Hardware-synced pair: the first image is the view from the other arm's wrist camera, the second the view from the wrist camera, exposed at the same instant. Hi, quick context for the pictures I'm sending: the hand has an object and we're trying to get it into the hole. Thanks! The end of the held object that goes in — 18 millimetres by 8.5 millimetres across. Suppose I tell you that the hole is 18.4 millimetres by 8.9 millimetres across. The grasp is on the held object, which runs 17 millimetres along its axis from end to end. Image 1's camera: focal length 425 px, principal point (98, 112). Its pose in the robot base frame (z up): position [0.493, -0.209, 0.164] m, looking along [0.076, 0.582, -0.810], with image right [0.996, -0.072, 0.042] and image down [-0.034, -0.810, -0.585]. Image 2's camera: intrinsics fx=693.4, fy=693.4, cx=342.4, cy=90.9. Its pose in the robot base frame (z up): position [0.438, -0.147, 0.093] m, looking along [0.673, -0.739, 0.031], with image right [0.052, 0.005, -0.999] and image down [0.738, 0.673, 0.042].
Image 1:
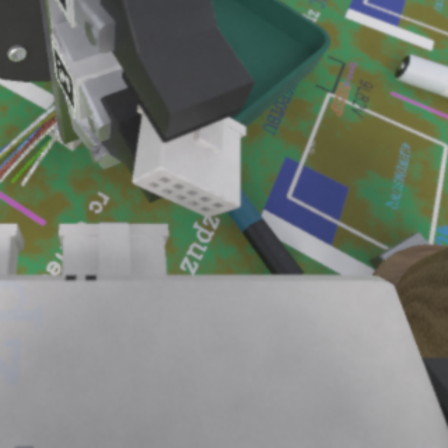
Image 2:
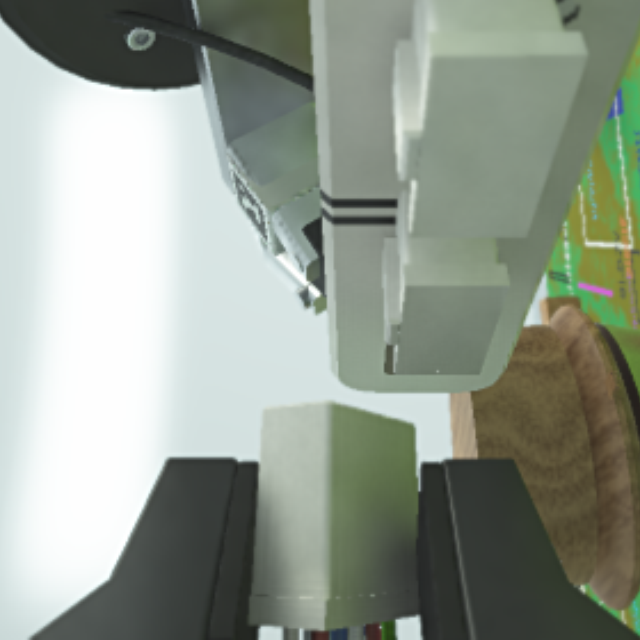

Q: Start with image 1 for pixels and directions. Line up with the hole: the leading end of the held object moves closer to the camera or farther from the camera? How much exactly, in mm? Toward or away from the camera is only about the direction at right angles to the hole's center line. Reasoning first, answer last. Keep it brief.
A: Image 1: leading end at (186, 195), hole at (269, 291)
Image 2: leading end at (343, 415), hole at (418, 347)
Let g be the gap along the axis, d the offset away from image 1's camera, and s the offset to the right in image 1
s ≈ -11.0 mm
In image 1 it looks 16.1 mm out along the axis: 0.98 g - 0.2 d - 0.01 s = 16.1
In image 2 it looks -8.5 mm across the axis (right is positive): 0.92 d - 0.39 s = -8.5
Solving: g = 13.5 mm, d = -13.9 mm
Final answer: 13.9 mm farther
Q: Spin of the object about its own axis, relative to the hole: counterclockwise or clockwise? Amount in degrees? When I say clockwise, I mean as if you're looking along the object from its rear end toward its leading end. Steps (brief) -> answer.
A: Across its leading end, its midline runs from (144, 175) to (224, 213)
Matched to the hole, that would run from (134, 186) to (239, 204)
So it's rolled about 31° counterclockwise
Final answer: 31 degrees counterclockwise
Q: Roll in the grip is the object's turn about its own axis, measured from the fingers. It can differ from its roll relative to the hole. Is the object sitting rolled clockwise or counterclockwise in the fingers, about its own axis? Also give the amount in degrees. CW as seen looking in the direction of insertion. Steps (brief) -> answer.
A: Across its leading end, its midline runs from (144, 175) to (224, 213)
Square in the fingers, that would run from (134, 186) to (239, 204)
So it's rolled about 31° counterclockwise
Final answer: 31 degrees counterclockwise
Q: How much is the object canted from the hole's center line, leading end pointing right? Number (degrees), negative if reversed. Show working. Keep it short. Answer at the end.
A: Leading end at (186, 195)
10 mm back along its center line: (189, 146)
If it were straight, that would be at (179, 145)
The difference has a component of 9.4 px right
At about 5.43 px/mm, that's 9.4 / 5.43 = 1.7 mm
Its rear end leans asin(1.7 / 10) = 10° that way, so its leading end points left
Final answer: -10
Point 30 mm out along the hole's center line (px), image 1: (236, 143)
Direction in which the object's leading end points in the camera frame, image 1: [-0.18, 0.81, -0.56]
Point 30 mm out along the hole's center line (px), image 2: (438, 628)
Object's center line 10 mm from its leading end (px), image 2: (342, 526)
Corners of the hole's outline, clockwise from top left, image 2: (388, 316), (459, 316), (445, 374), (383, 374)
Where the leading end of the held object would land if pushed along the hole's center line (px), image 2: (343, 296)
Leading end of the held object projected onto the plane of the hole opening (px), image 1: (196, 276)
